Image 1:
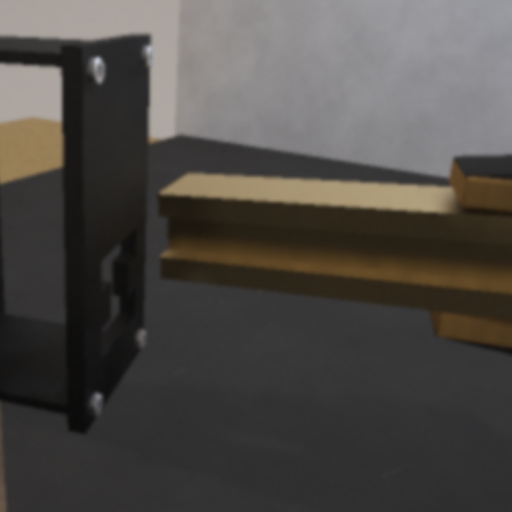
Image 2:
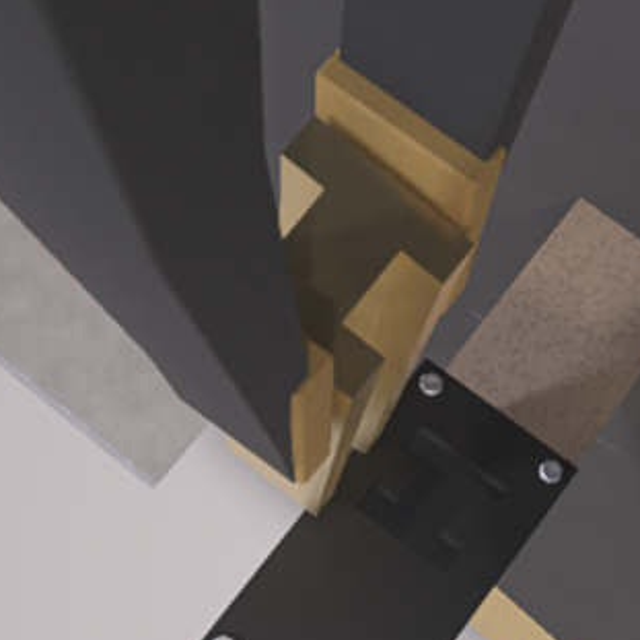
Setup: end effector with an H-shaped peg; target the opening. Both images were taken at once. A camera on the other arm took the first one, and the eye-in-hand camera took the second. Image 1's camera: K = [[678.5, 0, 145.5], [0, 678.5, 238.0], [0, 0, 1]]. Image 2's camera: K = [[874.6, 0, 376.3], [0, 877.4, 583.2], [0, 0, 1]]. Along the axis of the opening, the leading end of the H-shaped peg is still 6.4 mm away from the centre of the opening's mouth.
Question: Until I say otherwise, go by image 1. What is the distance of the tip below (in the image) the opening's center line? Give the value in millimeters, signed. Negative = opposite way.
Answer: -21.1
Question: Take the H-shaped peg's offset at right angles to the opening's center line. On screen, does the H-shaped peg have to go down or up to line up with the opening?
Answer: Down
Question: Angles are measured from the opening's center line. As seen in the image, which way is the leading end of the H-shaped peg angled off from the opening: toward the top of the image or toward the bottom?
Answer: bottom
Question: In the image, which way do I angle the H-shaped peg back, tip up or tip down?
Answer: Tip up
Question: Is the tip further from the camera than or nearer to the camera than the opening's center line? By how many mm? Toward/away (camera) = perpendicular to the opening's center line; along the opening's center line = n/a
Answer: further, 26.3 mm
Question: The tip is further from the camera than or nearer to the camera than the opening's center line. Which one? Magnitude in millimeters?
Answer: further, 26.3 mm
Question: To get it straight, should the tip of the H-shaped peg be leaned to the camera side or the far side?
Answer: Lean it 7° to the camera side.
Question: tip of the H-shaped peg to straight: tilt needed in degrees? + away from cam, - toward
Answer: -7°
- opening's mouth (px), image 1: (120, 290)
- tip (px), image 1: (175, 224)
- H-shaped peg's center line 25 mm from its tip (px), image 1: (254, 230)
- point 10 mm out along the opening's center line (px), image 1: (155, 295)
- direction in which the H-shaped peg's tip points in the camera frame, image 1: [-0.92, -0.09, 0.38]
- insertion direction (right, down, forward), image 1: [-0.95, -0.12, 0.27]
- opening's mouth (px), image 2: (432, 497)
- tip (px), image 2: (305, 440)
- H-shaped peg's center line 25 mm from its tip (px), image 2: (309, 414)
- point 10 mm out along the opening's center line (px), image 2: (438, 486)
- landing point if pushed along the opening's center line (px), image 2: (305, 449)
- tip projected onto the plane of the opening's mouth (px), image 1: (155, 221)
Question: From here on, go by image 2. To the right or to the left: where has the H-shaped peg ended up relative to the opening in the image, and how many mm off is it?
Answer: To the left, 33.5 mm
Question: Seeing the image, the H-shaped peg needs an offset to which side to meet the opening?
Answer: The right
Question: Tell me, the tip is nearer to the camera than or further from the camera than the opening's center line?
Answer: further
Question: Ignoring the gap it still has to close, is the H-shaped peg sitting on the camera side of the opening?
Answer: No
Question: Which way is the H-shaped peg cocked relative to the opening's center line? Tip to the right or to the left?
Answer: left
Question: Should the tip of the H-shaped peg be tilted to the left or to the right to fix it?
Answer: The tip should be tilted to the right.
